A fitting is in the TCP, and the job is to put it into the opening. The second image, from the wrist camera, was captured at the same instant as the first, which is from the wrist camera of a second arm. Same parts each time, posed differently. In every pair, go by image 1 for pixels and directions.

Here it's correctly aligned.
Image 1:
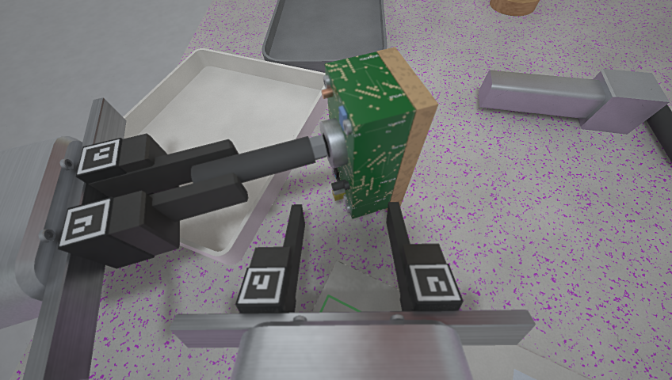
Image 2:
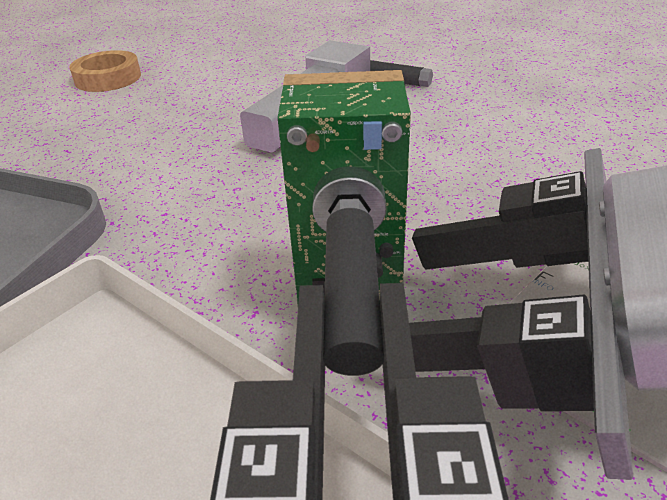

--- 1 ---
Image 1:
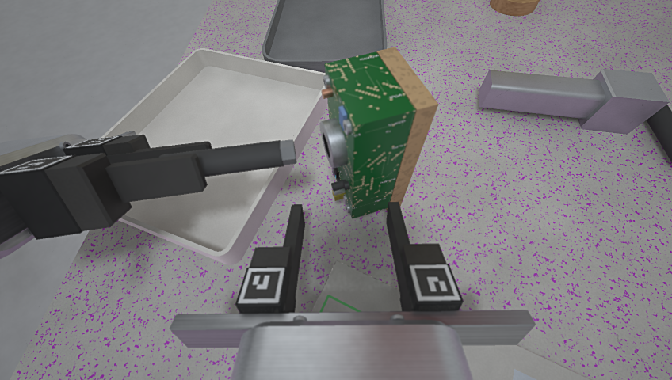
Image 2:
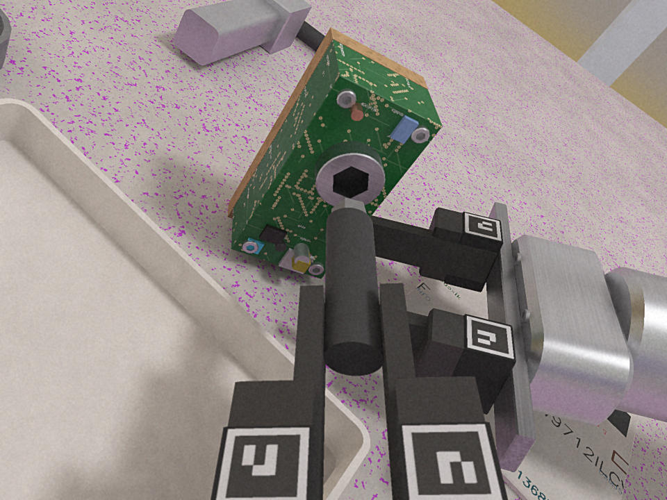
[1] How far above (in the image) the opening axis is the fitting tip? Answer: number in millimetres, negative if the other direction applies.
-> 1.1
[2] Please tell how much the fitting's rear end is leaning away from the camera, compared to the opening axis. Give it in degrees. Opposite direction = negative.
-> 3.0
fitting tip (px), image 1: (294, 151)
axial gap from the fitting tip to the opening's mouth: 15.4 mm
